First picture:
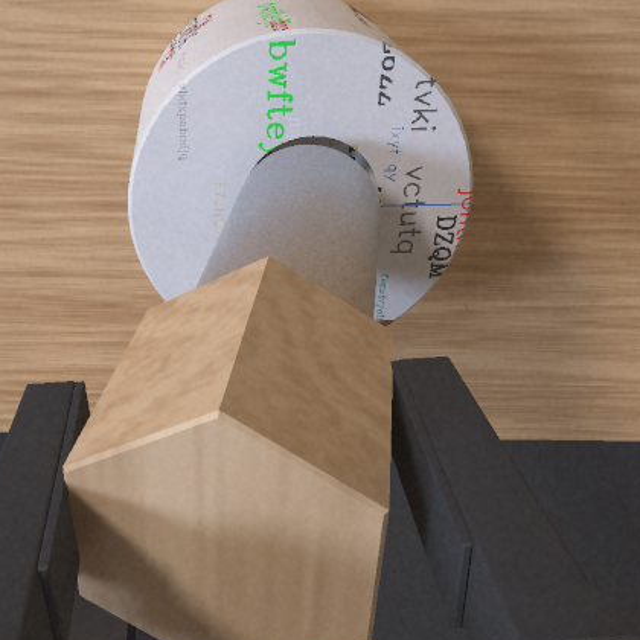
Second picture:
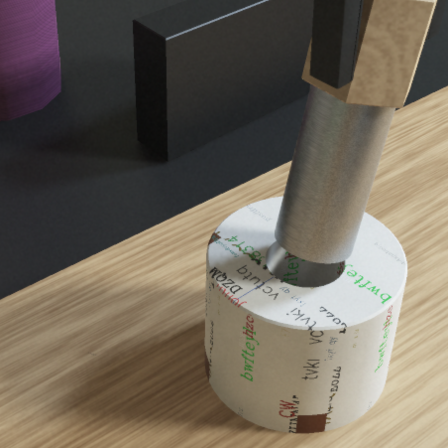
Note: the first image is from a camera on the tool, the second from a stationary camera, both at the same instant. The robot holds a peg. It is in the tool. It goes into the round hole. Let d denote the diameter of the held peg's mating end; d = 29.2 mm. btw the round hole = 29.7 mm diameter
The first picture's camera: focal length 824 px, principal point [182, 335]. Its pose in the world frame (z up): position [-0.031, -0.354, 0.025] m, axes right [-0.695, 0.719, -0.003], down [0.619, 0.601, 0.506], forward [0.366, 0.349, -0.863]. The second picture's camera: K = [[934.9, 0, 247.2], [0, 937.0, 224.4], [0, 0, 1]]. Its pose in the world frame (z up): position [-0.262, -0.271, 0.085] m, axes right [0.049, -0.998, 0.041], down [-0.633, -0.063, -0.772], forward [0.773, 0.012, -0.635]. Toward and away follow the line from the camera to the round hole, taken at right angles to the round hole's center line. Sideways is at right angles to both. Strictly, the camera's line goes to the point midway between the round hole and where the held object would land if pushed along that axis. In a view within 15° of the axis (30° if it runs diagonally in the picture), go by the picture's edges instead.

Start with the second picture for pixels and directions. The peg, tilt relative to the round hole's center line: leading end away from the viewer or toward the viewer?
toward

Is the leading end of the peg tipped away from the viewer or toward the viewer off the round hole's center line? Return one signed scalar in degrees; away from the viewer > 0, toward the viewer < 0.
-10.2

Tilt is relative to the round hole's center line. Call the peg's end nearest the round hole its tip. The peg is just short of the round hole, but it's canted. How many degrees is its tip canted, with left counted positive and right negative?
+7.8°

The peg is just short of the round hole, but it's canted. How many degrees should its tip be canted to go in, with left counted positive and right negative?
-7.8°
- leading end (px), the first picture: [307, 213]
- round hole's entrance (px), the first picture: [309, 203]
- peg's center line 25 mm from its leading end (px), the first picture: [294, 266]
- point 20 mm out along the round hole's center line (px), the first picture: [322, 241]
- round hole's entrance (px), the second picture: [305, 260]
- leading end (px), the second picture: [313, 240]
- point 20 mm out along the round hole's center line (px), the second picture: [309, 217]
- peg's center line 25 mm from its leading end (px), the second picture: [330, 180]
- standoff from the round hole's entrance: 9 mm
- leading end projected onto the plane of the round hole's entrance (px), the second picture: [311, 260]
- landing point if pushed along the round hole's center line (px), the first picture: [302, 197]
